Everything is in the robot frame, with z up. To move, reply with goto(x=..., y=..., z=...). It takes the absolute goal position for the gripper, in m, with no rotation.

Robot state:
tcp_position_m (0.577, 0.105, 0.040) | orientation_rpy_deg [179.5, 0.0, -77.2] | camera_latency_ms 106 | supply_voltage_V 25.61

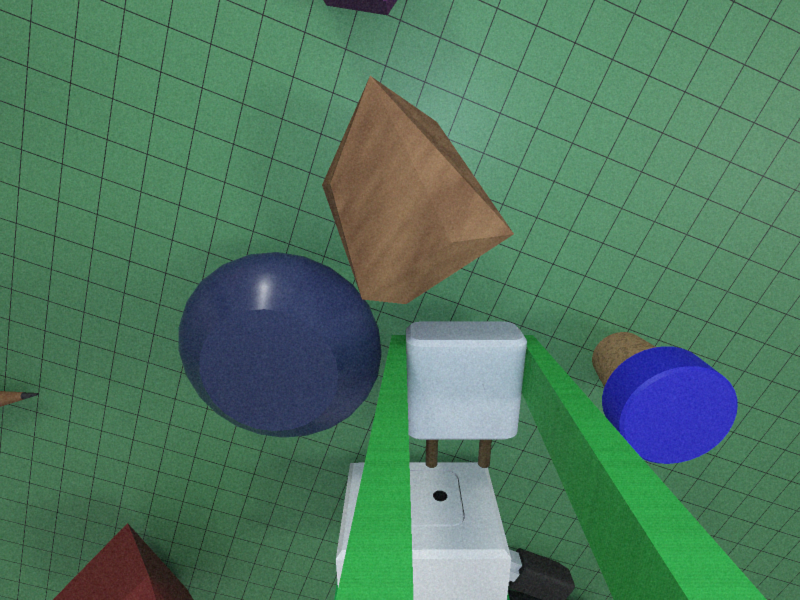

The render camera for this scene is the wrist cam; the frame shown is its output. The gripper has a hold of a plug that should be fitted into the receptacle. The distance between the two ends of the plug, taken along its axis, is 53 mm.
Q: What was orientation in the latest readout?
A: [179.5, 0.0, -77.2]

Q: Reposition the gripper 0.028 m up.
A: goto(x=0.577, y=0.105, z=0.068)
